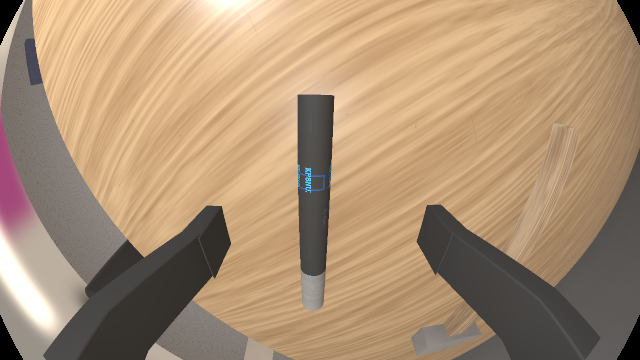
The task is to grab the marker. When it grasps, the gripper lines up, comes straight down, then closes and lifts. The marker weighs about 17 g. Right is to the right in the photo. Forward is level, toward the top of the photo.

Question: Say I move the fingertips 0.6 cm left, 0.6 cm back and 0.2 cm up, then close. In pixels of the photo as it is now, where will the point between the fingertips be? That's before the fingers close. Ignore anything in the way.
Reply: (314, 240)

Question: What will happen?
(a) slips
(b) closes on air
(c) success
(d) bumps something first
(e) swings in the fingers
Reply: b

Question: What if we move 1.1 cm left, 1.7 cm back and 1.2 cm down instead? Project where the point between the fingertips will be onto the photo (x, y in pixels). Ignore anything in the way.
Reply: (306, 240)

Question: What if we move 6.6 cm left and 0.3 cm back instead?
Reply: (205, 229)
